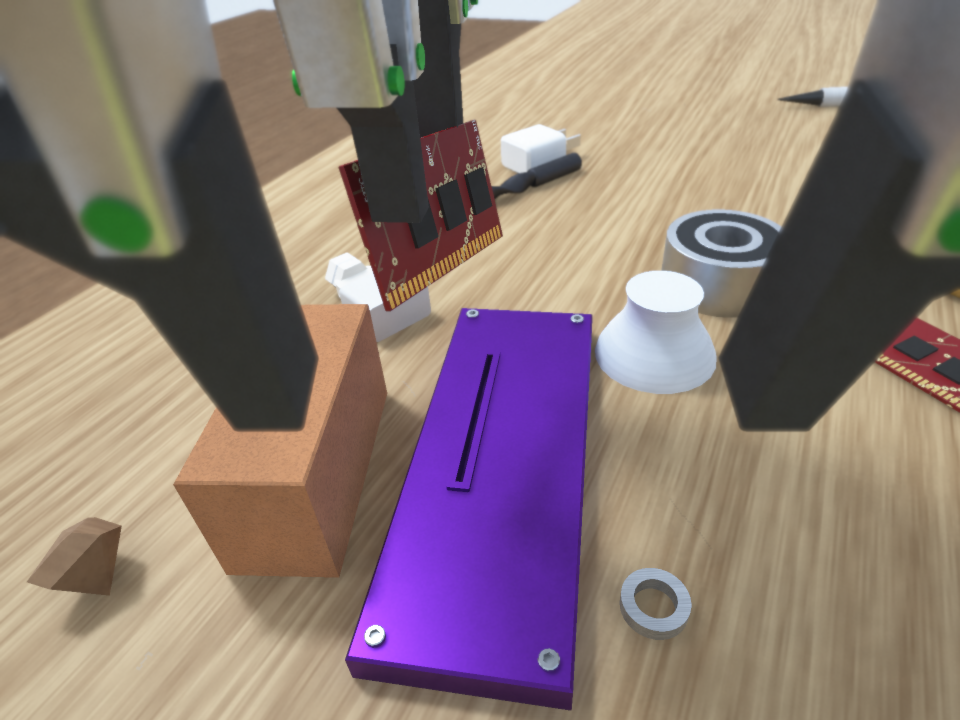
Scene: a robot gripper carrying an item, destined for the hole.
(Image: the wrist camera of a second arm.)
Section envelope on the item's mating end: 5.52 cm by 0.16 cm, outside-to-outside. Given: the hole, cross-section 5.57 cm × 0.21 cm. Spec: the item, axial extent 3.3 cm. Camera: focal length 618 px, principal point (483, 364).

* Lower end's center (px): (451, 269)
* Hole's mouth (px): (476, 411)
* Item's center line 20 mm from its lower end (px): (430, 193)
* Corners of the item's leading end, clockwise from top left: (387, 310), (497, 237), (502, 237), (392, 310)
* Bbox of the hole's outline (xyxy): [455, 354, 493, 481]
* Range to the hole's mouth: 19.1 cm
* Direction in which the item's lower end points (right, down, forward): [0.24, 0.88, 0.40]
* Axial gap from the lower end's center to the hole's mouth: 48.4 mm
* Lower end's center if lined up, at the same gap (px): (464, 276)
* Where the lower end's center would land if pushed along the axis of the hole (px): (465, 403)
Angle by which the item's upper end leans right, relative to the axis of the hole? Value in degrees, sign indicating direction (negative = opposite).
-9.3
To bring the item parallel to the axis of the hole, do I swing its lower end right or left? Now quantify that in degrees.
Left, 9.3°
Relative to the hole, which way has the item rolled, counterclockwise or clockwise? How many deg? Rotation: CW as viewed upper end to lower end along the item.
Clockwise, 18.6°
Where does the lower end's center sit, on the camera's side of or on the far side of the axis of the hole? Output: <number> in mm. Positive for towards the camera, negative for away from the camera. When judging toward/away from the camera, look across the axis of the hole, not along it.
-4.1
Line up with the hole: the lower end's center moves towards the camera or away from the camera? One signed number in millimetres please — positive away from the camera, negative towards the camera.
-4.1
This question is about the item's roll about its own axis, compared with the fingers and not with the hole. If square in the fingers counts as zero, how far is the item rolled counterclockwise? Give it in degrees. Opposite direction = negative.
-17.1
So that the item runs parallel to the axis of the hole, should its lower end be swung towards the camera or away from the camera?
Away
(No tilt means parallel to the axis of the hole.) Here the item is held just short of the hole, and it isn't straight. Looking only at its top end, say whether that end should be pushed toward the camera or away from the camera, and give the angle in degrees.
Toward the camera, 16.2°
